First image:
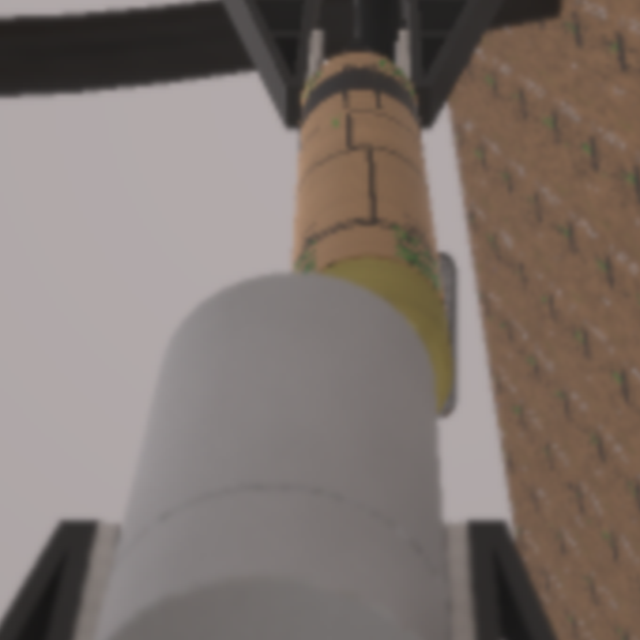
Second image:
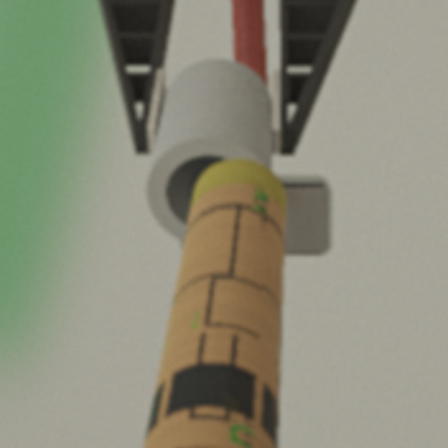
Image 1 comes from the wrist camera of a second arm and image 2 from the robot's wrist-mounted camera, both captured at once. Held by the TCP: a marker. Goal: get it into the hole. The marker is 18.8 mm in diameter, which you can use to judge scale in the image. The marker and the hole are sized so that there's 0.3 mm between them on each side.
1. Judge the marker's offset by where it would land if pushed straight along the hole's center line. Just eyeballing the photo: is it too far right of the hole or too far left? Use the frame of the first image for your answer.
It's too far right.
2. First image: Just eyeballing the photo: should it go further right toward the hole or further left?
It should go further left.
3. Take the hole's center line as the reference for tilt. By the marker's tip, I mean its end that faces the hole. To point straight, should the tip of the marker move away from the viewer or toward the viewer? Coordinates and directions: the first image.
away
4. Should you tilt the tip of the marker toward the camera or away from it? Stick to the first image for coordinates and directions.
away
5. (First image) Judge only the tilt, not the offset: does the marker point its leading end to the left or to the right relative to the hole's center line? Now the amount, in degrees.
Right, 1°
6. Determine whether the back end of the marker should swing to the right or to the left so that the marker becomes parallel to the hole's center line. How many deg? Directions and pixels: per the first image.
Right, 1°
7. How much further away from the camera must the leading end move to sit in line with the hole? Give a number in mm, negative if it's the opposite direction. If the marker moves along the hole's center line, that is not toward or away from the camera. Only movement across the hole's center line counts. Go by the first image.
-7.2
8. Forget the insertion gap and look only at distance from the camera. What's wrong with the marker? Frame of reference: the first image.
Too far from the camera.
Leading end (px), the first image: (369, 377)
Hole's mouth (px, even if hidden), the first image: (296, 394)
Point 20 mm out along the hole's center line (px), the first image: (305, 292)
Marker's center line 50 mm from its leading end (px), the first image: (362, 192)
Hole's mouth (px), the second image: (209, 194)
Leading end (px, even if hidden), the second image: (240, 197)
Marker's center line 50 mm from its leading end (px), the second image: (223, 346)
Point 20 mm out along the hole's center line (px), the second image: (204, 244)
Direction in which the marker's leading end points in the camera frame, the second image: [0.03, -0.45, 0.89]
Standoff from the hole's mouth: 14.5 mm
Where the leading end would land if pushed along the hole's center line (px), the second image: (242, 163)
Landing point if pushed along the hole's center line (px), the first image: (369, 457)
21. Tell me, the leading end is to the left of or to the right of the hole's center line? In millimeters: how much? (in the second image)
Right, 6.5 mm
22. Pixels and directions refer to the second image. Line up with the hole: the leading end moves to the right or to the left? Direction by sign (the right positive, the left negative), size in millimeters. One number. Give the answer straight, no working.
-6.5
